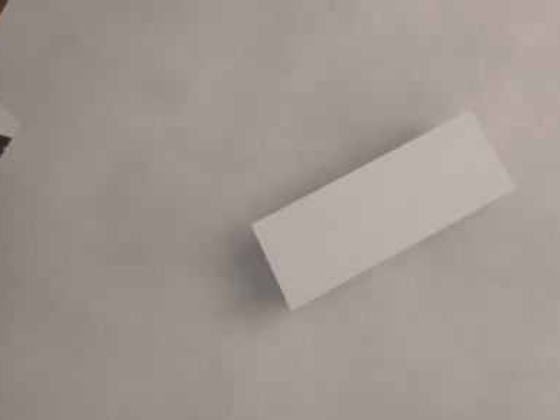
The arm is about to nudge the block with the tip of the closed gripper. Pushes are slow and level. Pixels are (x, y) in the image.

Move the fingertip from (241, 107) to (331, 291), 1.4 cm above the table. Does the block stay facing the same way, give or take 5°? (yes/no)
no
